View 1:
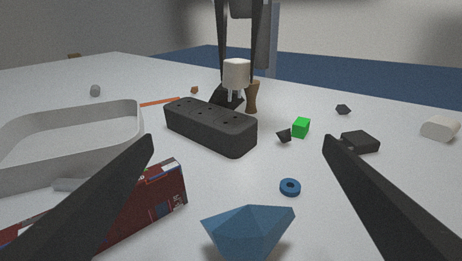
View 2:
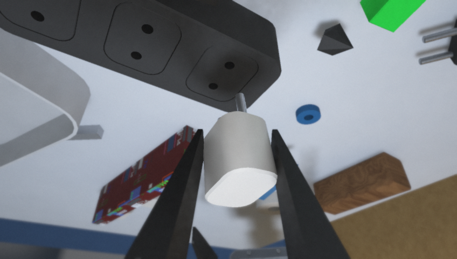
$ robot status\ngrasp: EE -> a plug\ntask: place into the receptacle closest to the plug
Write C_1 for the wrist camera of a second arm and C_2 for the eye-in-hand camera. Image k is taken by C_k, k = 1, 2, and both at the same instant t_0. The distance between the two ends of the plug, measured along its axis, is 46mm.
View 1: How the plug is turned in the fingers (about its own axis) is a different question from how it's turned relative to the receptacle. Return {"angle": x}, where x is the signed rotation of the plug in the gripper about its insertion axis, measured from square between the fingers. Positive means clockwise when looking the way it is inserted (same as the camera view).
{"angle": 30}

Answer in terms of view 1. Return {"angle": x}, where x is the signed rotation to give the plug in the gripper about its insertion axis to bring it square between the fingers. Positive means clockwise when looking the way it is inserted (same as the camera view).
{"angle": -30}

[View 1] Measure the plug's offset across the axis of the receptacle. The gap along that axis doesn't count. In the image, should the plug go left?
Yes

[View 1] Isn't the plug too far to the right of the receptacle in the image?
Yes

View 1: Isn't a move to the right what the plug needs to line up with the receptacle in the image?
No

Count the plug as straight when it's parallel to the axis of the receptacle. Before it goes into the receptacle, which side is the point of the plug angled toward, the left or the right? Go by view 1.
It's angled toward the left.

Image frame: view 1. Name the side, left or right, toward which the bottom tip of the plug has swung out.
left

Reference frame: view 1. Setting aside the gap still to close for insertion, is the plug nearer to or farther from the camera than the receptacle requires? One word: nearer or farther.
farther

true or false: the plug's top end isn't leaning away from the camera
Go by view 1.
false
